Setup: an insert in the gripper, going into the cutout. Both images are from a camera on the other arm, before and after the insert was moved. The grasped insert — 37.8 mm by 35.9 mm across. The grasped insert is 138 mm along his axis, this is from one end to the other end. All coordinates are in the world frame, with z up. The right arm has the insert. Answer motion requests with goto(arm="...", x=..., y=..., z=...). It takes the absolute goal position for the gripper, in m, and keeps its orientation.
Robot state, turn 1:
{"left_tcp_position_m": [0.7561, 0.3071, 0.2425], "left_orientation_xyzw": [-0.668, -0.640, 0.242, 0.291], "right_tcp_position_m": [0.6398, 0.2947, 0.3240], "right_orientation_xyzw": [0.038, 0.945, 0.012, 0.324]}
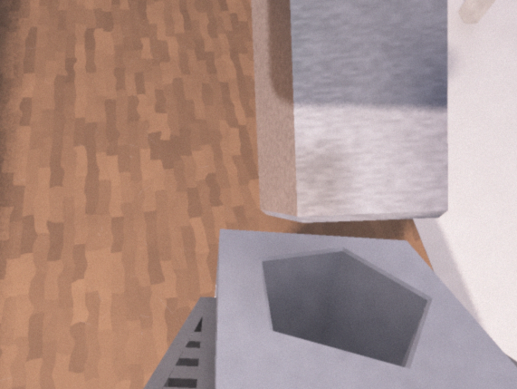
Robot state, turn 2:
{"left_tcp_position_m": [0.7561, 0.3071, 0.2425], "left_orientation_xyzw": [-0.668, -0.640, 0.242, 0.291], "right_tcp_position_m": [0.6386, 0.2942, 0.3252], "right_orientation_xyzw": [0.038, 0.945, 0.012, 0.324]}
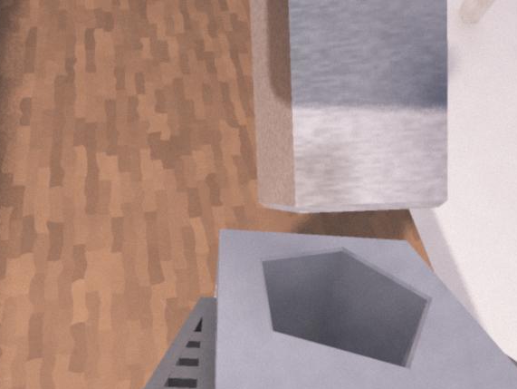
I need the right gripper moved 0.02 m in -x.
goto(arm="right", x=0.6186, y=0.2942, z=0.3252)
